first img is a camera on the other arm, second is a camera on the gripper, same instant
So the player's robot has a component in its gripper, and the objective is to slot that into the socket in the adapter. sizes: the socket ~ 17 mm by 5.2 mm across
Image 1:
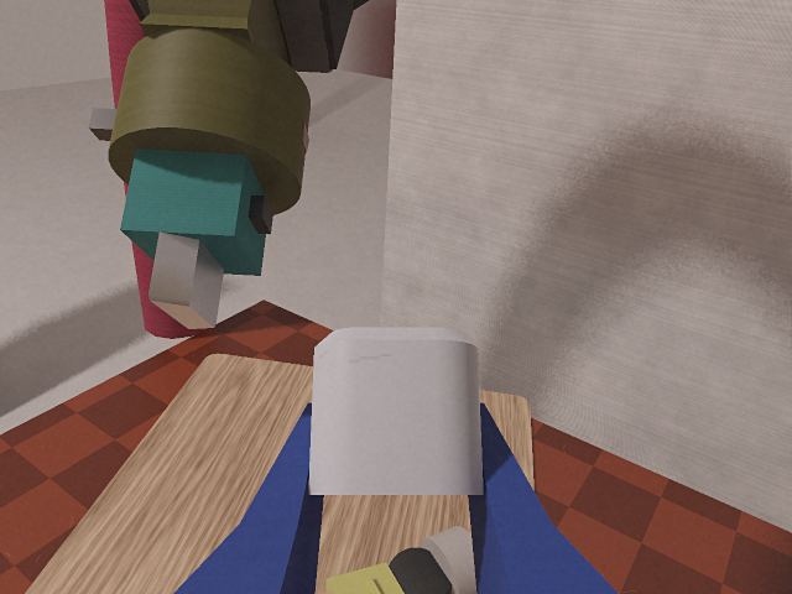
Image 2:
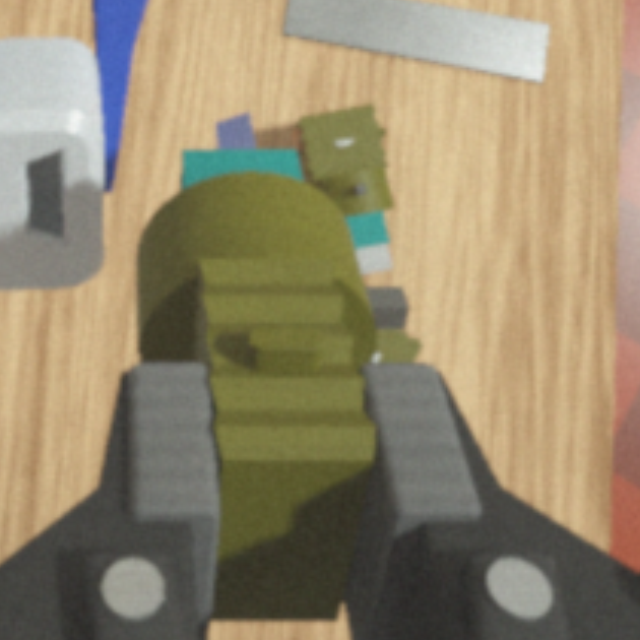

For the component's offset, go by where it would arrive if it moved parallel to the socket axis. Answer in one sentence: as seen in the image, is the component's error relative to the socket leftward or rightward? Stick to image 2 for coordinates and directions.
Its error is rightward.
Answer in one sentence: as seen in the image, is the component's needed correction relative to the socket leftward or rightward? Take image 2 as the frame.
Its needed correction is leftward.
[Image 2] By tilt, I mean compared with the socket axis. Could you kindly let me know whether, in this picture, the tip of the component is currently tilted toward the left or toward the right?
The tip is tilted toward the right.
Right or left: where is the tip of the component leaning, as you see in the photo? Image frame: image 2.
right
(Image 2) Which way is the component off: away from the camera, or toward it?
toward
